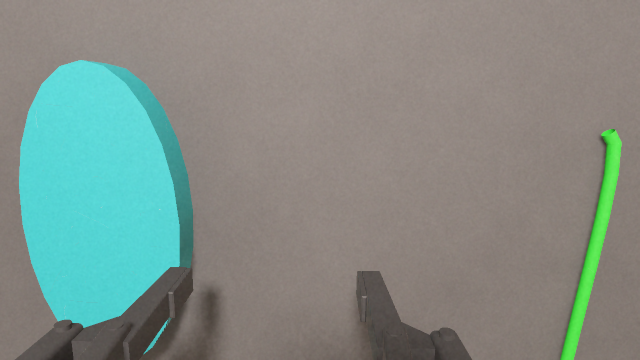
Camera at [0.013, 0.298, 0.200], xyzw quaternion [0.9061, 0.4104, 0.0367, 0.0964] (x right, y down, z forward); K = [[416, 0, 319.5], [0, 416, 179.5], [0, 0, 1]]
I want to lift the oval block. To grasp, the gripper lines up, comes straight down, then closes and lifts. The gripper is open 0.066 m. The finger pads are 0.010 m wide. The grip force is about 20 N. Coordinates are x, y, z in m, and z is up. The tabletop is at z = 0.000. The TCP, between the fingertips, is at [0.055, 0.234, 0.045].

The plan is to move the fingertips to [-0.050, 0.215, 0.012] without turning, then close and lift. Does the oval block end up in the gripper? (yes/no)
yes

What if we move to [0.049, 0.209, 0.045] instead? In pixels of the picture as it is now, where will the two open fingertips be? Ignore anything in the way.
[138, 305] and [299, 308]
